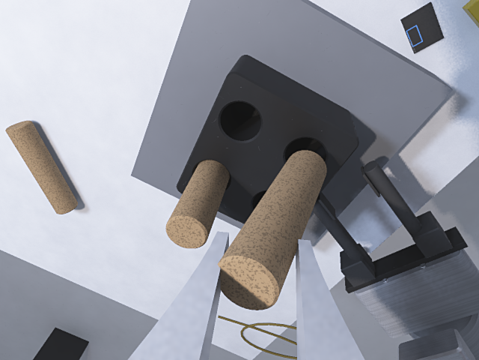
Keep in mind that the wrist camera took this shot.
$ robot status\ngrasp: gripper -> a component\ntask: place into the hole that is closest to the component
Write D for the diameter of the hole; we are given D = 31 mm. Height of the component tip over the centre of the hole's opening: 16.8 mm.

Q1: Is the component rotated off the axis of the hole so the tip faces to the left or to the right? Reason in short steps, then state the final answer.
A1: Tip at [306, 168]
50 mm back along its center line: [288, 202]
If it were straight, that would be at [306, 211]
The difference has a component of 17.9 px to the left
At about 1.71 px/mm, that's 17.9 / 1.71 = 10.5 mm
Its rear end leans asin(10.5 / 50) = 12° that way, so its tip points to the right
Answer: right

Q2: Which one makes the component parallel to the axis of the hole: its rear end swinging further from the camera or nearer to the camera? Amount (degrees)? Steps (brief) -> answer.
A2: Tip at [306, 168]
50 mm back along its center line: [288, 202]
If it were straight, that would be at [306, 211]
The difference has a component of 7.3 px nearer to the camera
At about 1.35 px/mm, that's 7.3 / 1.35 = 5.4 mm
Its rear end leans asin(5.4 / 50) = 6° that way, so its tip points further from the camera
Answer: 6° further
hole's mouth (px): [305, 157]
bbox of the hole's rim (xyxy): [285, 138, 326, 174]
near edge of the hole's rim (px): [305, 138]
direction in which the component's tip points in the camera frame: [0.38, -0.43, 0.82]
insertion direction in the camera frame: [0.17, -0.54, 0.83]
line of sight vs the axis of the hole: 29°
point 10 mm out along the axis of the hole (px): [305, 163]
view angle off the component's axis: 27°
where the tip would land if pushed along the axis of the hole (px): [306, 157]
